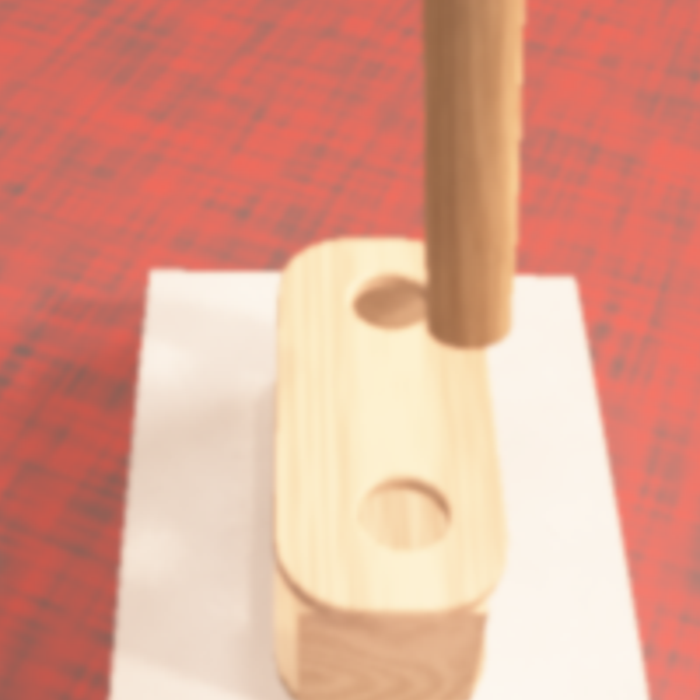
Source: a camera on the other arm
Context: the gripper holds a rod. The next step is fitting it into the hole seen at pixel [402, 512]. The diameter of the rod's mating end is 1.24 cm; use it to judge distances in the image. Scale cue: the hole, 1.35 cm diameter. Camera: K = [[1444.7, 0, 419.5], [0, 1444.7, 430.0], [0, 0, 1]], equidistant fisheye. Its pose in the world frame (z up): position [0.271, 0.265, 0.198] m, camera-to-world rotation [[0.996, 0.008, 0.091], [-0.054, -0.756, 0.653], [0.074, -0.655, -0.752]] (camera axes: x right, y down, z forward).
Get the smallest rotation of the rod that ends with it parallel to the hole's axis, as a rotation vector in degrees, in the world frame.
[9, 4, 0]

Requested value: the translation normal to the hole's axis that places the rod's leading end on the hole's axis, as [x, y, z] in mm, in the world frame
[-8.6, -15.9, 0.0]

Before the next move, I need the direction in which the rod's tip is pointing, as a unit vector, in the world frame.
[0.07, -0.16, -0.98]

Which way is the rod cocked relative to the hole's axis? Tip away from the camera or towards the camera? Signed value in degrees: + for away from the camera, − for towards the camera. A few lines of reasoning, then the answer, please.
Tip at (468, 324)
30 mm back along its center line: (471, 137)
If it were straight, that would be at (491, 158)
The difference has a component of 20.6 px away from the camera
At about 4.69 px/mm, that's 20.6 / 4.69 = 4.4 mm
Its back end leans asin(4.4 / 30) = 8° that way, so its tip points towards the camera
Answer: -8

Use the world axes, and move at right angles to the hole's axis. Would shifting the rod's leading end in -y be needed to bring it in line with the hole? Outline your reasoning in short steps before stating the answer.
Move right ≈ -6.1 mm, along [0.99, -0.15, 0.00]
Move away from the camera ≈ -17.1 mm, along [0.15, 0.99, 0.00]
y: -6.1 × -0.15 + -17.1 × 0.99 = -16.0 mm
Answer: yes

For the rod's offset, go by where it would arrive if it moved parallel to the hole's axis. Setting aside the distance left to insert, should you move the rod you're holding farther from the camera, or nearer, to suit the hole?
Nearer

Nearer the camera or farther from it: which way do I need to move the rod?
Nearer the camera.

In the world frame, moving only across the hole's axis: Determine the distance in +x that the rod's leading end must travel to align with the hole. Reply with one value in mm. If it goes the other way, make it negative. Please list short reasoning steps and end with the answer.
Move right ≈ -6.1 mm, along [0.99, -0.15, 0.00]
Move away from the camera ≈ -17.1 mm, along [0.15, 0.99, 0.00]
x: -6.1 × 0.99 + -17.1 × 0.15 = -8.6 mm
Answer: -8.6

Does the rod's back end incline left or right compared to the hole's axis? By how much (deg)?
6 degrees left

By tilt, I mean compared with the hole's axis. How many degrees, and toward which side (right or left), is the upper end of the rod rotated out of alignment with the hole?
6° to the left

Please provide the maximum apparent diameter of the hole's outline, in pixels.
92

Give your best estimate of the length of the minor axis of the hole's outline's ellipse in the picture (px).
72

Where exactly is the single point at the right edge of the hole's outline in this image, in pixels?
(448, 518)

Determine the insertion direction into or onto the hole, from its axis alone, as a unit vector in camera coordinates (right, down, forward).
[-0.07, 0.65, 0.75]

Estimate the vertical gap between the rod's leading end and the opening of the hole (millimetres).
22.9

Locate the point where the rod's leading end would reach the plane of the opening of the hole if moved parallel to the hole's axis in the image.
(453, 430)
